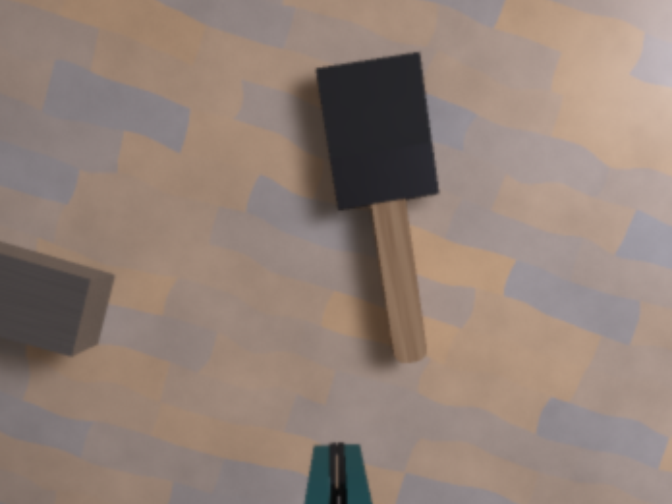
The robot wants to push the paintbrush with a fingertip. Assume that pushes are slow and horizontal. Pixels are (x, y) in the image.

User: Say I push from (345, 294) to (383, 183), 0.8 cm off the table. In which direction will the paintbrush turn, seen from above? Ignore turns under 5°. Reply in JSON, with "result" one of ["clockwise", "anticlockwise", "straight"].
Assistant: {"result": "straight"}
